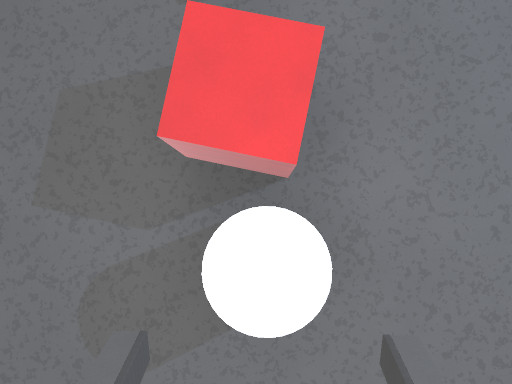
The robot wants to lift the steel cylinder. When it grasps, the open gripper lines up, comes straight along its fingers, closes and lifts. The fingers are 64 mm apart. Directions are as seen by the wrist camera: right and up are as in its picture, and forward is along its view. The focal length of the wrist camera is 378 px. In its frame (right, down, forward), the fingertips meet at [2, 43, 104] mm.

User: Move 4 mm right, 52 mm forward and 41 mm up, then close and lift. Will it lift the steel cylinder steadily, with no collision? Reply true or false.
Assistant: false

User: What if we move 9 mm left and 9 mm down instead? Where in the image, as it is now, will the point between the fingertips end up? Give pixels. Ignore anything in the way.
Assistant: [232, 379]

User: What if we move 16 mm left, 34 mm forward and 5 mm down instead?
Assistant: [218, 322]
